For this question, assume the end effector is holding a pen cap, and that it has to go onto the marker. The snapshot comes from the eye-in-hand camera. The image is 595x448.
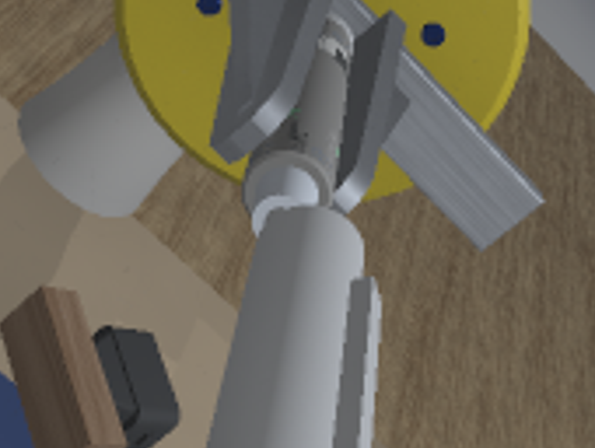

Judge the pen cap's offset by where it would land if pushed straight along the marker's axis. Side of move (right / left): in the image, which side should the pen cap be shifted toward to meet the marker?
Left
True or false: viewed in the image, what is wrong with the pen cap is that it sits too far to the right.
True
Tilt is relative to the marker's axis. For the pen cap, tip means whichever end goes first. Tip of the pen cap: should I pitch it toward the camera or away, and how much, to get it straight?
Away, 5°
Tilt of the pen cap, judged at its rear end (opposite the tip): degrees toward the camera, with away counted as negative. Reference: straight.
-5°
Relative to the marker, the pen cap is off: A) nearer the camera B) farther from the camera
A
